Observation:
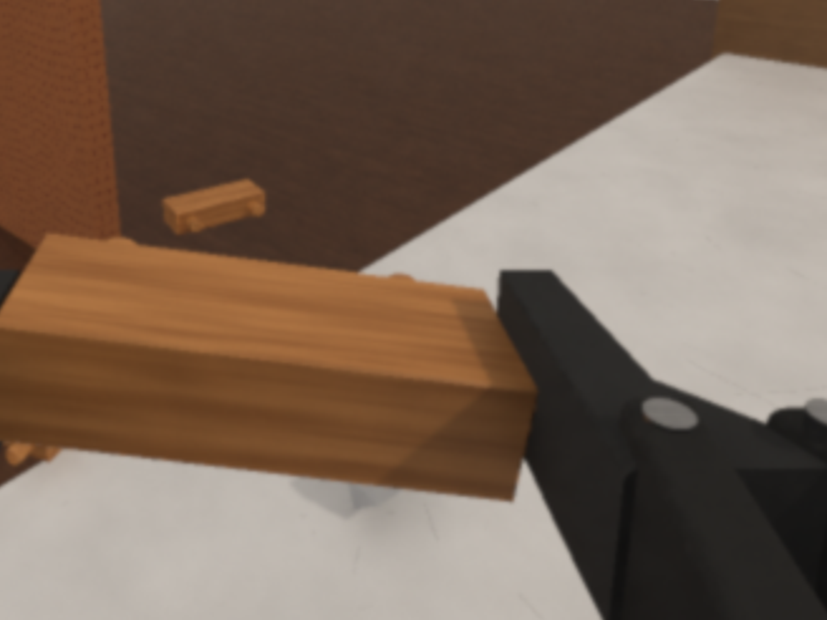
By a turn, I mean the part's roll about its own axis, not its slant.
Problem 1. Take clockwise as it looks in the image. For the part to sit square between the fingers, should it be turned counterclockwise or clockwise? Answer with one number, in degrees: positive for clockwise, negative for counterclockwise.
-8
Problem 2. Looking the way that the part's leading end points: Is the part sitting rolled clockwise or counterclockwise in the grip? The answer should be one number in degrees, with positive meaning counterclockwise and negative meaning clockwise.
-8
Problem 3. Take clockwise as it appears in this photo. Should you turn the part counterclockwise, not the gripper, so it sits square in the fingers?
yes
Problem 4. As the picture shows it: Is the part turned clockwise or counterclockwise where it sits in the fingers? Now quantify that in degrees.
8° clockwise
